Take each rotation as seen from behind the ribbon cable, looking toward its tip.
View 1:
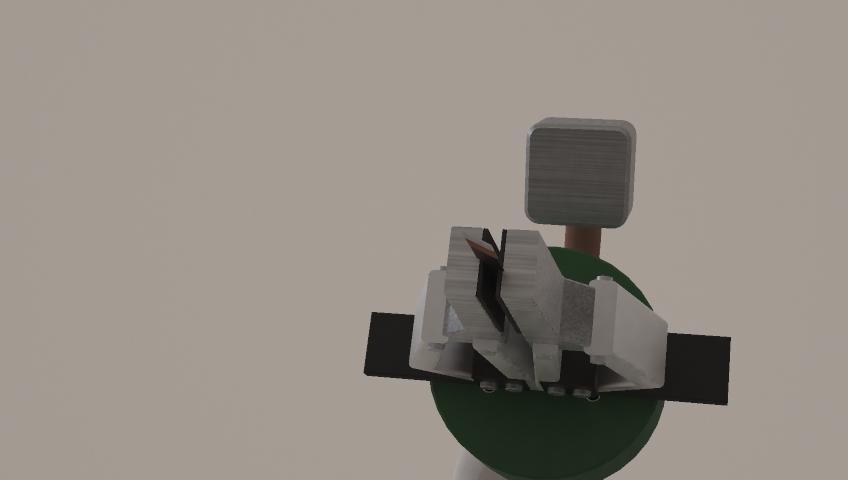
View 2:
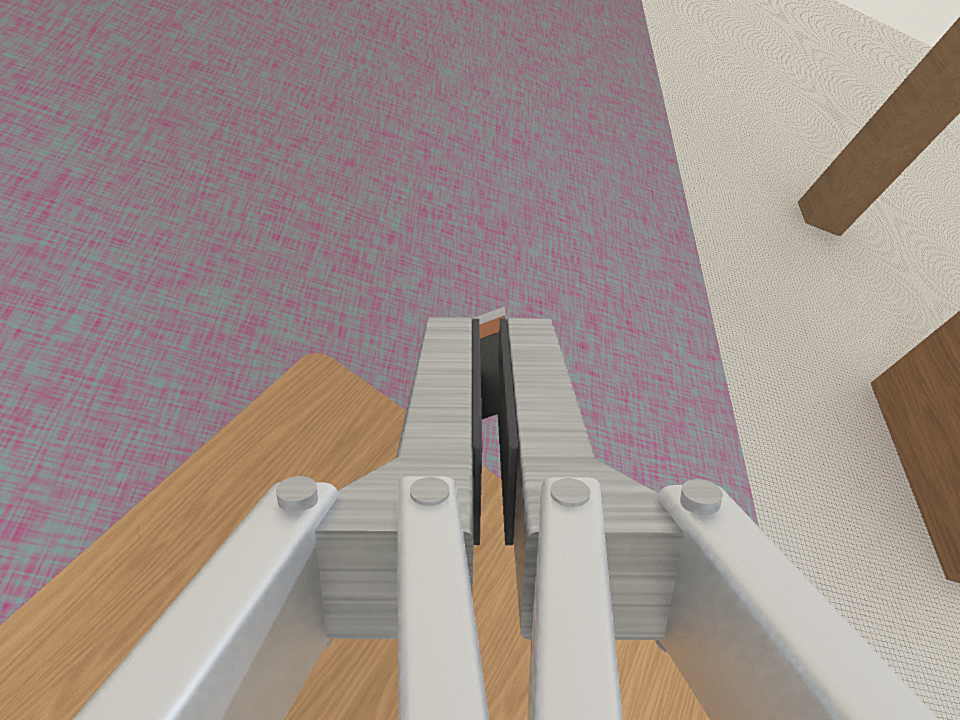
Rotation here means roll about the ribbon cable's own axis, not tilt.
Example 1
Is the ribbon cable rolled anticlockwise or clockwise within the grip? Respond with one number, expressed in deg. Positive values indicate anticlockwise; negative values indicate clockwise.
23.3
